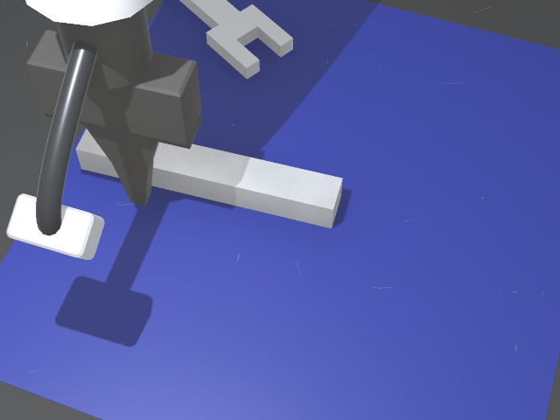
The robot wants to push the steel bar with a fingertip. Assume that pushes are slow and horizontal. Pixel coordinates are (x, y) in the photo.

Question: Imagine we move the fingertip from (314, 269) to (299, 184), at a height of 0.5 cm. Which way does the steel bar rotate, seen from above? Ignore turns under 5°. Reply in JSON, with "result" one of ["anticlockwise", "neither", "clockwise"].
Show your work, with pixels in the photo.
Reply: In the photo, it goes mostly up.
The center of mass is at (208, 173). Projected to the push's height, it's at (209, 179).
The push's line passes right of the center of mass.
Pushing up, right of the center of mass, turns it counterclockwise.
Answer: {"result": "anticlockwise"}
